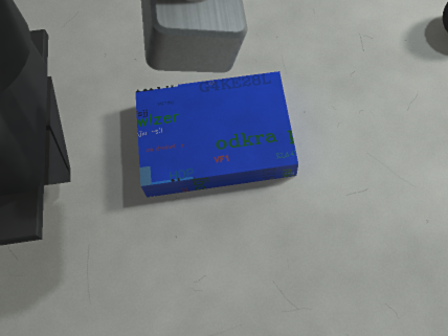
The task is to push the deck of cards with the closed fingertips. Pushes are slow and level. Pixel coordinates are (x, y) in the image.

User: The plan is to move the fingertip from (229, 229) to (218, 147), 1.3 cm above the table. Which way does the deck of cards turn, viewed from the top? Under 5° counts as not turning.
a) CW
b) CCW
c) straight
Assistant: c

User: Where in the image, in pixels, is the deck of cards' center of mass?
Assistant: (215, 132)

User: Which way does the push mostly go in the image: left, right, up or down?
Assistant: up
